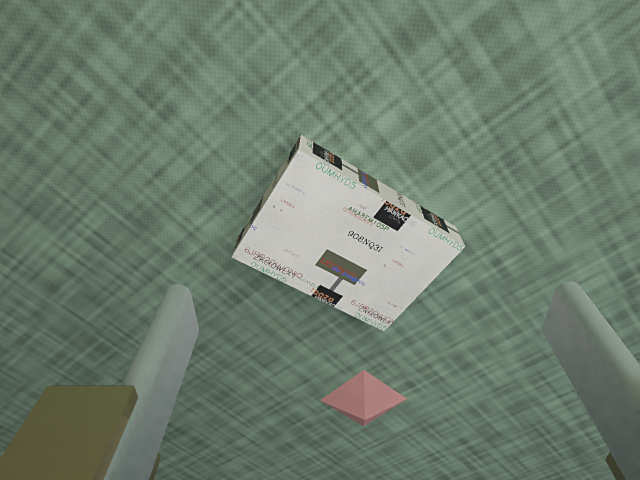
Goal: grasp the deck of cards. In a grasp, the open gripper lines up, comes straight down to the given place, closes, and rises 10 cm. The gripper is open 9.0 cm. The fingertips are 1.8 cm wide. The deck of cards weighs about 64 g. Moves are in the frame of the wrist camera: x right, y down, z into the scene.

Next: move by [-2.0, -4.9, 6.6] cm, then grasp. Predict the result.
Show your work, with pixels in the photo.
Open fingertips: [192, 163] and [414, 160]
Their height above the table: 0.8 cm
Way in: clear.
The fingers overlap it by 0.9 cm from their tips.
They meet a corner or a slope.
That's too steep for friction to hold.
Answer: It slips out as the fingers close.

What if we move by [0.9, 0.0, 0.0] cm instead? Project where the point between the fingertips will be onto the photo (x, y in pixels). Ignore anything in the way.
[404, 310]

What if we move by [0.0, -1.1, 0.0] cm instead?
[370, 264]

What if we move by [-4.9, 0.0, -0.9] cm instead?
[166, 314]

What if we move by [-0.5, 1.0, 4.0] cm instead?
[343, 320]
